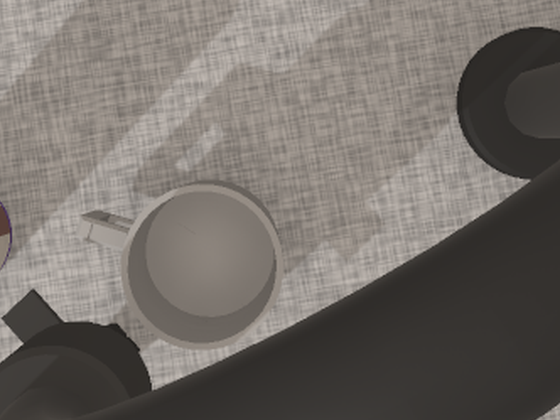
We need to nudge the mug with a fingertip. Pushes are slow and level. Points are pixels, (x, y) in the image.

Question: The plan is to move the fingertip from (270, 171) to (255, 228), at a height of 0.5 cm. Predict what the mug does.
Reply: It slides, and turns clockwise by about 20° (seen from above).
